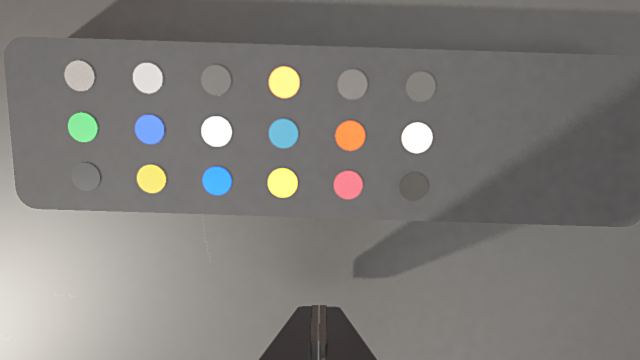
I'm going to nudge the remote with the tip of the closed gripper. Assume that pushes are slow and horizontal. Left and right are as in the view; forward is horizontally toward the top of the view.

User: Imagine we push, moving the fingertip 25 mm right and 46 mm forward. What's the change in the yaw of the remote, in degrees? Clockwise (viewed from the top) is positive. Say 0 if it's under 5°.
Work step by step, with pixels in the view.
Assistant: The push goes from [319, 313] to [420, 143].
In the view, it goes mostly up.
The center of mass is at [332, 132].
The push's line passes right of the center of mass.
Pushing up, right of the center of mass, turns it counterclockwise.
Answer: -16

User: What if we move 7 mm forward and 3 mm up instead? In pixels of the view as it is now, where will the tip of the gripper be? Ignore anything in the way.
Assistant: [318, 295]
